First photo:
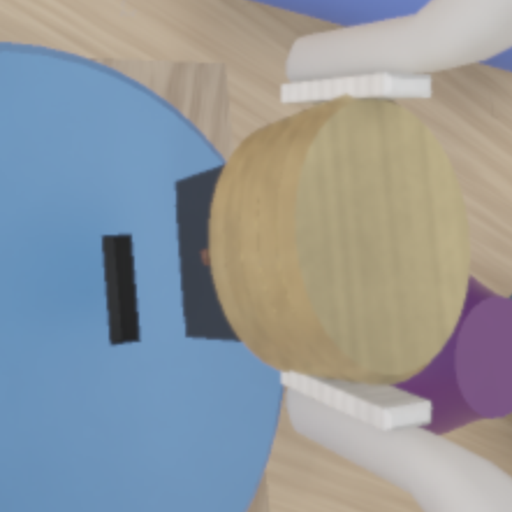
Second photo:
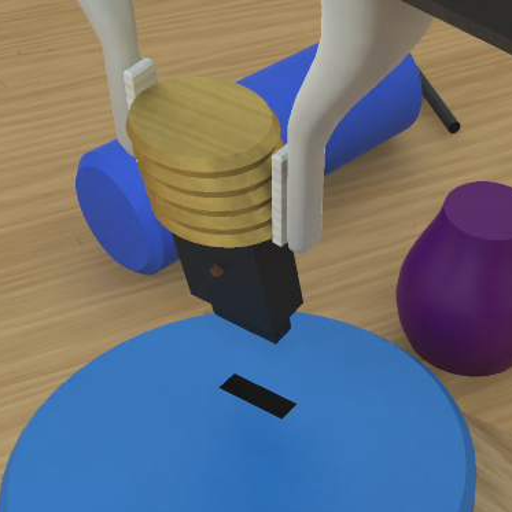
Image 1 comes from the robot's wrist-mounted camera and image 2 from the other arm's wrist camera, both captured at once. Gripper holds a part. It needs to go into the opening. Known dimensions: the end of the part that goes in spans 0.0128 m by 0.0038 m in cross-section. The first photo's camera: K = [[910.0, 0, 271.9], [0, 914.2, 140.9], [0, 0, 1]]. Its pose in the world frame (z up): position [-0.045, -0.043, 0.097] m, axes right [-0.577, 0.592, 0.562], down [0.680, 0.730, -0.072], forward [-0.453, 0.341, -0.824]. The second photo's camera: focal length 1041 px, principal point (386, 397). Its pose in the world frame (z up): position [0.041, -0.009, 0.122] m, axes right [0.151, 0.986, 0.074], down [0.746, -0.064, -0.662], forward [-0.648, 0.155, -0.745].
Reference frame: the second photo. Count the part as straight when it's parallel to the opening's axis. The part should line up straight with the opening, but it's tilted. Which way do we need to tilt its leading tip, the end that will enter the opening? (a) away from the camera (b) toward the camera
b
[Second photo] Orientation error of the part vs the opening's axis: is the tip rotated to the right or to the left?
right
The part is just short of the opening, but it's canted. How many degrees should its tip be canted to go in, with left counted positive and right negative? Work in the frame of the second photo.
+5.0°
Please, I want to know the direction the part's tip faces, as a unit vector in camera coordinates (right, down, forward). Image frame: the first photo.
[-0.44, 0.16, 0.88]
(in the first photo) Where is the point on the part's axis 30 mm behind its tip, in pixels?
(324, 241)
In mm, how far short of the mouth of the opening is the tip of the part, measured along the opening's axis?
12 mm
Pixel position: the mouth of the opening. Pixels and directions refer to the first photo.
(121, 288)
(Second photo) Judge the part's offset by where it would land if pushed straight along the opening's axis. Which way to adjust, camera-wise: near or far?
Near.
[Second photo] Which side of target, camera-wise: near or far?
Far.
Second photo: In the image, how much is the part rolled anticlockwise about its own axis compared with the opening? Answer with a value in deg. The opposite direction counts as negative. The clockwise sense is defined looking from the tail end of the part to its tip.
-1.1
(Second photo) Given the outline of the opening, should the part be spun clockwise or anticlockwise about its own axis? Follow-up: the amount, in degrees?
anticlockwise, 1.1°
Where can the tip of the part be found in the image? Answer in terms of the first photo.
(194, 258)
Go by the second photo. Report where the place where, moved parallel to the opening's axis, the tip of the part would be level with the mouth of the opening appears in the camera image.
(259, 376)
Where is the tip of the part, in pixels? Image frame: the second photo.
(252, 322)
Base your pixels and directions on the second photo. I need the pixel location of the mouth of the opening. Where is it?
(257, 395)
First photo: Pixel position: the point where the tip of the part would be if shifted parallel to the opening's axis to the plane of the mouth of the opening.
(147, 264)
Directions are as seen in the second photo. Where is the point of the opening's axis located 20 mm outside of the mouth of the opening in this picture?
(245, 301)
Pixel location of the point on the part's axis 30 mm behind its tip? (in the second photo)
(214, 173)
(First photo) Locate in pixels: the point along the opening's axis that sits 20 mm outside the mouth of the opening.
(202, 282)
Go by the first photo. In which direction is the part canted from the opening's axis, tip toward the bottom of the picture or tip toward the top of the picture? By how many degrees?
up, 0.2°
